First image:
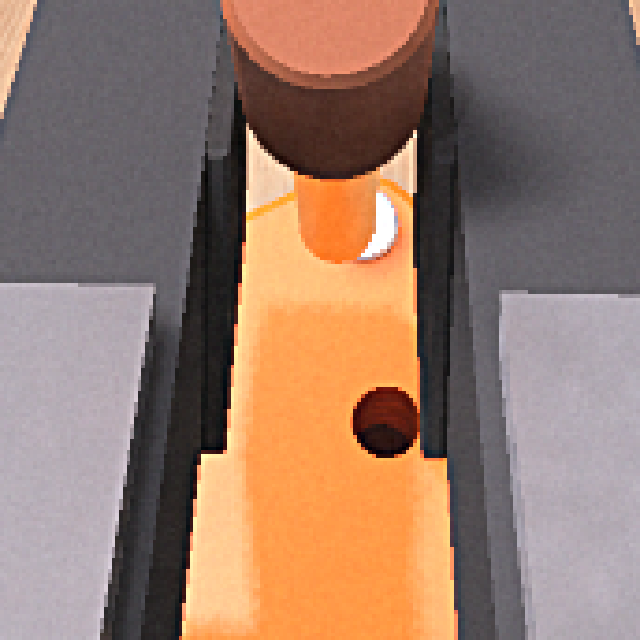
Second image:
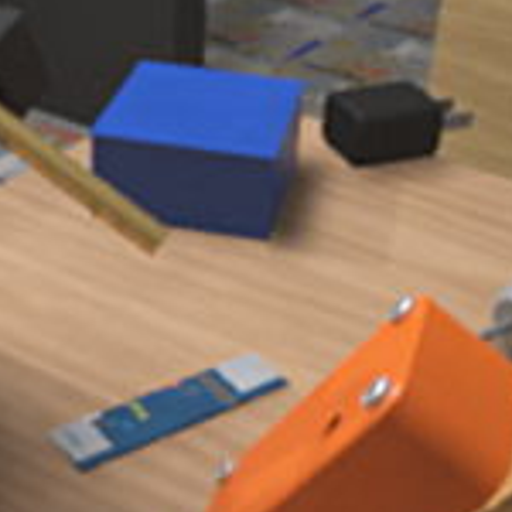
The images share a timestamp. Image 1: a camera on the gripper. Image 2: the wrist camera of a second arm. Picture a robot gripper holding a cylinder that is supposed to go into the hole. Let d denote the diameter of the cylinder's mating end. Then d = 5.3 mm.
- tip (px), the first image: (337,224)
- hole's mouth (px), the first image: (386,421)
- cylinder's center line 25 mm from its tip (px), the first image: (335,162)
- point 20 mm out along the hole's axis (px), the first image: (393,383)
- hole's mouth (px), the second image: (331,426)
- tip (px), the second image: (161,244)
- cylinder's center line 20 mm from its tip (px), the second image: (66,173)
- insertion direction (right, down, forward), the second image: [0.79, 0.60, 0.12]
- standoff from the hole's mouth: 0.044 m
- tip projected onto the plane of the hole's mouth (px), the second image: (360,398)
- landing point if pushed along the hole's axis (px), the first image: (333,337)

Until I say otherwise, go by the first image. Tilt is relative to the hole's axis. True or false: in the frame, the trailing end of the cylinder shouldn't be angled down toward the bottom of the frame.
True

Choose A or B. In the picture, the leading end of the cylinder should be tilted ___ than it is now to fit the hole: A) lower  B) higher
A

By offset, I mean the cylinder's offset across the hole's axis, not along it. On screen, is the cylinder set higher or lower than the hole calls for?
higher

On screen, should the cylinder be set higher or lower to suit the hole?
lower

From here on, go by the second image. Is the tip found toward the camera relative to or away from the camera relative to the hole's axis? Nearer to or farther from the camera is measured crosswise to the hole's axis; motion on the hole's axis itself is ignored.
toward

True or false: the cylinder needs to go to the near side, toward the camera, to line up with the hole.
False

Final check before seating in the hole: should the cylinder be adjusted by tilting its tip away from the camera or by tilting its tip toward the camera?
It should be adjusted by tilting its tip 4° away from the camera.

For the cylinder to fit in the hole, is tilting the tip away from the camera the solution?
Yes
